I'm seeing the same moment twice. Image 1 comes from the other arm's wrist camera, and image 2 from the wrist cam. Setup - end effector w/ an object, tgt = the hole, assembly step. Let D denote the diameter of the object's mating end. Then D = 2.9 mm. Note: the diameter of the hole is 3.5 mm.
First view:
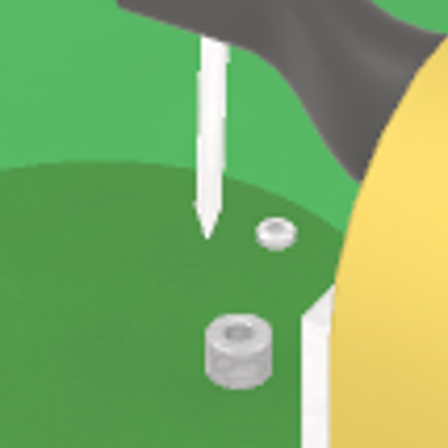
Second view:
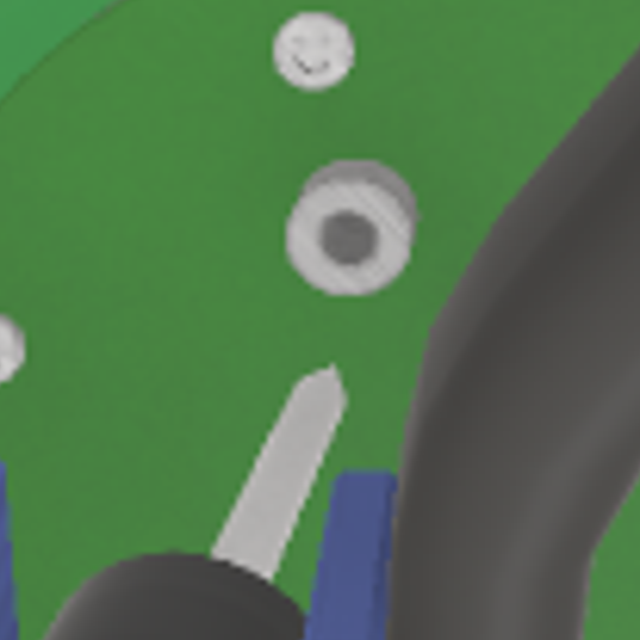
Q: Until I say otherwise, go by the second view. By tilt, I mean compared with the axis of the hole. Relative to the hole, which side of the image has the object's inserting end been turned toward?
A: Right

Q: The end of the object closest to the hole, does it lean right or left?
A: It leans right.

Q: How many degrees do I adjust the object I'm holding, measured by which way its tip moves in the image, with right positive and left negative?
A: -3°

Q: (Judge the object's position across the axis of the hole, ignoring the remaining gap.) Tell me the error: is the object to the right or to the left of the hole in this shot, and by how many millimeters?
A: To the right, 1.6 millimeters

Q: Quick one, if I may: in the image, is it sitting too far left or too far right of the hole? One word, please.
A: right

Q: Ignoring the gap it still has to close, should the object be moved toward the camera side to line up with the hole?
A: Yes
